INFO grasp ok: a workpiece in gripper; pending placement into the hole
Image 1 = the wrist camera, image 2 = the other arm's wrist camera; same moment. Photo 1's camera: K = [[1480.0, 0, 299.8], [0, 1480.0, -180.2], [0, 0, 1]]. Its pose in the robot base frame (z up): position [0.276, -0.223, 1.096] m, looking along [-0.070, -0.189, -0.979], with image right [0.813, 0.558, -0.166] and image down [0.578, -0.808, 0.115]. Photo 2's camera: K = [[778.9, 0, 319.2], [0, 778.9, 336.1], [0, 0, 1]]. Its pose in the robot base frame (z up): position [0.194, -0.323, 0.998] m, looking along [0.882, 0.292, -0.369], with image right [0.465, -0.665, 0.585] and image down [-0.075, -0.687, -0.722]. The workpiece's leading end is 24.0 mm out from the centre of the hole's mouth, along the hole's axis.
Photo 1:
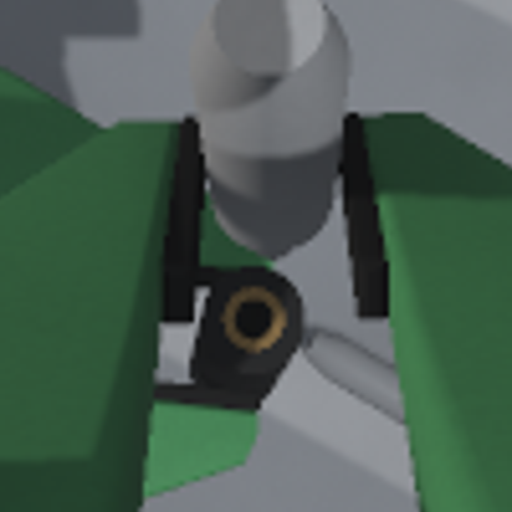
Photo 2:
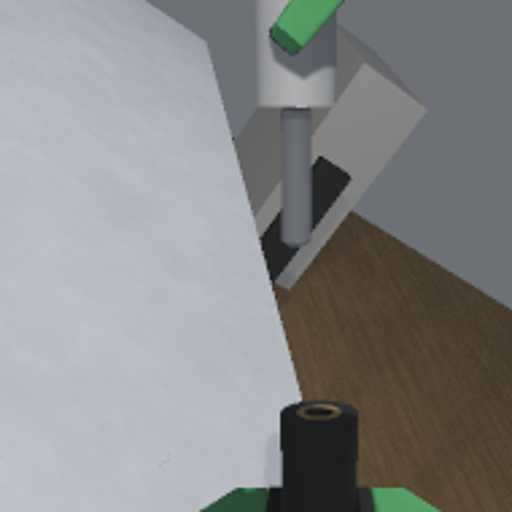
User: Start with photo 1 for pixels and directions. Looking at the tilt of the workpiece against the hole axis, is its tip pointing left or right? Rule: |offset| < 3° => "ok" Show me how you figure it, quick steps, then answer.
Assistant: Tip at (273, 239)
50 mm back along its center line: (269, 60)
If it were straight, that would be at (344, 58)
The difference has a component of 74.1 px left
At about 15.76 px/mm, that's 74.1 / 15.76 = 4.7 mm
Its rear end leans asin(4.7 / 50) = 5° that way, so its tip points right
So: right

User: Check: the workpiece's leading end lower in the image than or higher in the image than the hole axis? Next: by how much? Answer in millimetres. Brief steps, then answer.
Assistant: Tip at (273, 239), hole at (253, 318)
Gap along the axis ≈ 24.0 mm
Pushed straight in, it lands at (253, 291)
Its miss has a component of 27.8 px up in the image
Scale that way ≈ 9.72 px/mm
Offset = 27.8 / 9.72 = 2.9 mm
So: higher, 2.9 mm
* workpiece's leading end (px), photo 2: (296, 244)
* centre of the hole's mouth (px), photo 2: (319, 412)
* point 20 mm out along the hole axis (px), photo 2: (317, 273)
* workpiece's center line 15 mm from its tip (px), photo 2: (296, 129)
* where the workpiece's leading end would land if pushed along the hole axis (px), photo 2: (299, 413)
